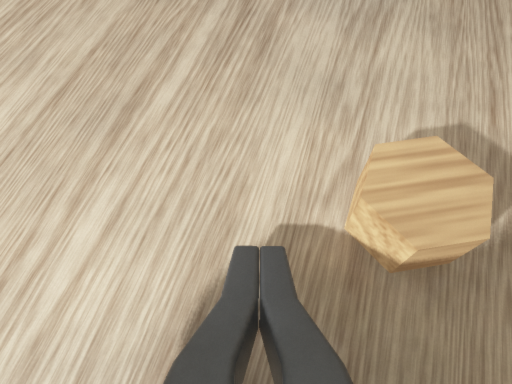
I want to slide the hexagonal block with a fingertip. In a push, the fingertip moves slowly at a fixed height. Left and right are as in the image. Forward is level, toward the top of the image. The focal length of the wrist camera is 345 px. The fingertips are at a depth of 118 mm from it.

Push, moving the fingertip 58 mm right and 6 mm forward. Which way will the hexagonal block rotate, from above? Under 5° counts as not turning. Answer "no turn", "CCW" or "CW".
CCW

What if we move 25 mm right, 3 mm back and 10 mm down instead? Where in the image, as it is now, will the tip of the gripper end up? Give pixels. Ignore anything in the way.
(327, 278)

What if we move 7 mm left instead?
(238, 262)
